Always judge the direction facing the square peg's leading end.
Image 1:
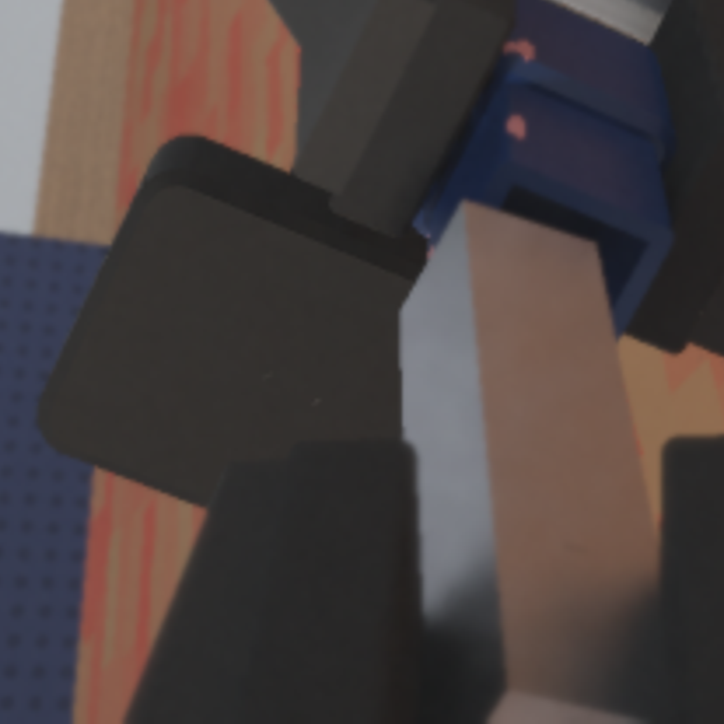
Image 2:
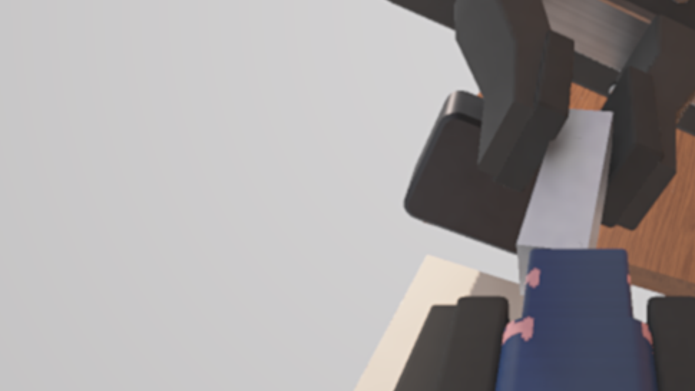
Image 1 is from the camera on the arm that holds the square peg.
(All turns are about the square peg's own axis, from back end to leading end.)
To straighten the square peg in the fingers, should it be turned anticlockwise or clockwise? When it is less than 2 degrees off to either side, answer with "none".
clockwise

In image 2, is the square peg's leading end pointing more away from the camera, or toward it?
toward

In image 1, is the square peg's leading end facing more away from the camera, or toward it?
away

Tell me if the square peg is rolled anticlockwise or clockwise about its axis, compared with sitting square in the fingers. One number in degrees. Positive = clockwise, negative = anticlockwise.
-27
